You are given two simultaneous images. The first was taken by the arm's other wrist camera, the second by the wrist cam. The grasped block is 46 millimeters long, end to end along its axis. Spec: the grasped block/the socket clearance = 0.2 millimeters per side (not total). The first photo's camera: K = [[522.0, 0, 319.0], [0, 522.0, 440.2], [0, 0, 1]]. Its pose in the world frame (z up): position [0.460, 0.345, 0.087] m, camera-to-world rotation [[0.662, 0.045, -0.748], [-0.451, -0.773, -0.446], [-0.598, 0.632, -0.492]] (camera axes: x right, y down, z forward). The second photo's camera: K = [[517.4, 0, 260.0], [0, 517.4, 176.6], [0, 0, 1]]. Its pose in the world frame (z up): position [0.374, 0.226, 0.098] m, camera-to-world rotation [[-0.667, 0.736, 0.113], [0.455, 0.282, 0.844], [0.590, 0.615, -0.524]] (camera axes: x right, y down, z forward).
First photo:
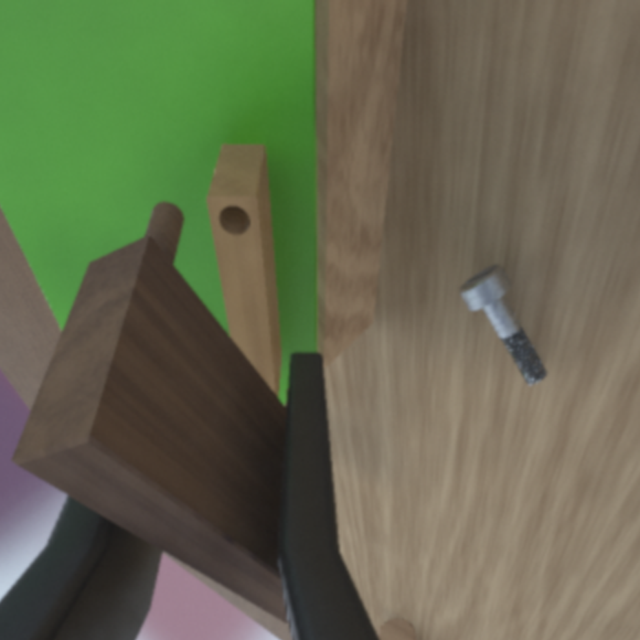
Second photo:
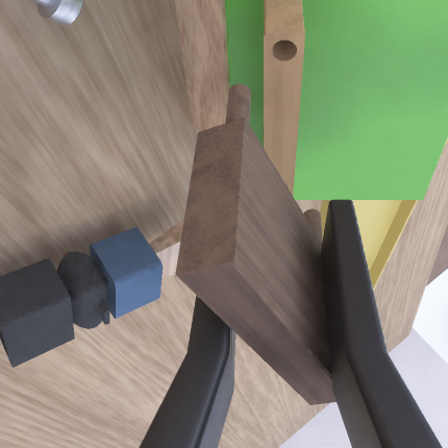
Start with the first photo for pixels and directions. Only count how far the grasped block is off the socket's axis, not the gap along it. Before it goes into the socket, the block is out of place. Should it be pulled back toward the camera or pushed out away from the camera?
Pushed out
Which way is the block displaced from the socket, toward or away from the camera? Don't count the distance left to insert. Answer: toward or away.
toward
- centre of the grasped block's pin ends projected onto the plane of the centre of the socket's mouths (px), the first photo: [246, 302]
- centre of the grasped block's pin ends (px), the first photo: [244, 317]
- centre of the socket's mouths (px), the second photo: [281, 129]
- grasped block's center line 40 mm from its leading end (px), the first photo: [223, 522]
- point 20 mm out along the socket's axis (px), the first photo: [237, 405]
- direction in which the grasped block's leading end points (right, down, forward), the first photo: [-0.02, -0.81, 0.58]
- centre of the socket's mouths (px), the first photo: [249, 326]
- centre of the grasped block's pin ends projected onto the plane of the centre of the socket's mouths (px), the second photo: [279, 146]
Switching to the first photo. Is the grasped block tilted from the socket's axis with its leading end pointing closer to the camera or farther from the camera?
closer
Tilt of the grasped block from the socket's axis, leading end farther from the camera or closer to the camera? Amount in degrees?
closer, 1.7°
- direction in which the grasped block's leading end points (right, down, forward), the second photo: [0.03, -0.74, 0.68]
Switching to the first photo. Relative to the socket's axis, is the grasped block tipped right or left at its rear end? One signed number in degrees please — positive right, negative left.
1.9
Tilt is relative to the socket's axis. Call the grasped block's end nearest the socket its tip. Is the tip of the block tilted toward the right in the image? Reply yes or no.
no
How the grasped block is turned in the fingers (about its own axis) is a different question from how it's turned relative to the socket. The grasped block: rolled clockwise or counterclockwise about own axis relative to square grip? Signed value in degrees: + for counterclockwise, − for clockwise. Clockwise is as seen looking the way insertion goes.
24.0
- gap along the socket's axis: 4.1 mm
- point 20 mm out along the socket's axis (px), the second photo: [283, 198]
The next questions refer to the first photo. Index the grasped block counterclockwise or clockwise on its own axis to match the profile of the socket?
clockwise
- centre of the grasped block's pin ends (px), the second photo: [280, 159]
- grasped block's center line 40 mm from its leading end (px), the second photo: [280, 320]
